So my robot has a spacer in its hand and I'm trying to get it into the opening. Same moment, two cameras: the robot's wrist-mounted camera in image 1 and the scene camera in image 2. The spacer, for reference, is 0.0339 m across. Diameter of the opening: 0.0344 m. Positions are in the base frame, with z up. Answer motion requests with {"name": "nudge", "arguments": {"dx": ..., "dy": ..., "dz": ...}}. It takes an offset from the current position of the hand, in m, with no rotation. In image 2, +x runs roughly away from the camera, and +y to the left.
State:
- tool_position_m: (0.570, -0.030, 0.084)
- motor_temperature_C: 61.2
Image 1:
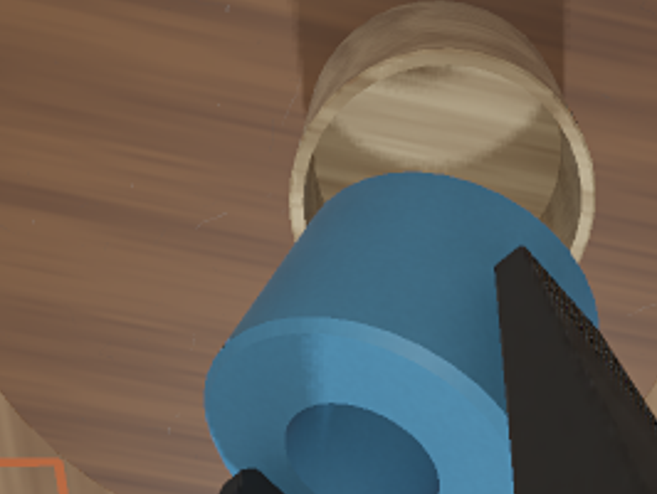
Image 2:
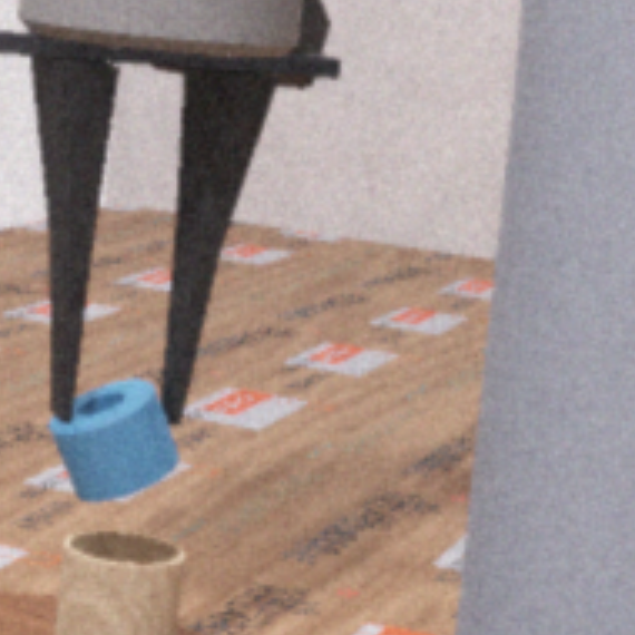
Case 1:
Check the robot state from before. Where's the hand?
(0.570, -0.030, 0.084)

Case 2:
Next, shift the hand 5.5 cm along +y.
{"name": "nudge", "arguments": {"dx": 0.000, "dy": 0.055, "dz": 0.000}}

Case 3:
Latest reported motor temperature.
61.2 C
